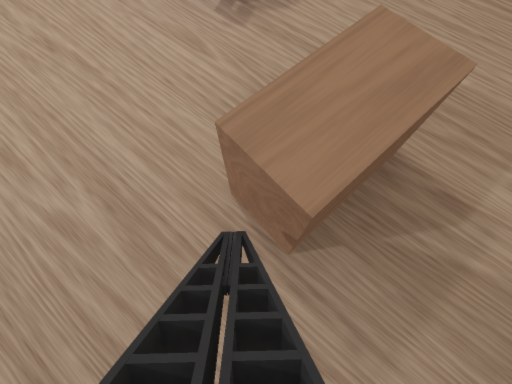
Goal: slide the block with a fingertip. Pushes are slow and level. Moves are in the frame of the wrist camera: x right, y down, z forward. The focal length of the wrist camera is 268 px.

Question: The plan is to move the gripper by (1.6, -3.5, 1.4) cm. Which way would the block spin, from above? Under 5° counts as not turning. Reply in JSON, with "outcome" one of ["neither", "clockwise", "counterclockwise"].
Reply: {"outcome": "clockwise"}

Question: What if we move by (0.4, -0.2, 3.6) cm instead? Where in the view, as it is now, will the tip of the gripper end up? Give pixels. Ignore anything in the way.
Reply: (244, 222)

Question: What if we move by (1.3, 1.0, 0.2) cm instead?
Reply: (261, 255)

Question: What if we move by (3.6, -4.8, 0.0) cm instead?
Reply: (309, 135)

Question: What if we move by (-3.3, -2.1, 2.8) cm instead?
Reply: (181, 192)
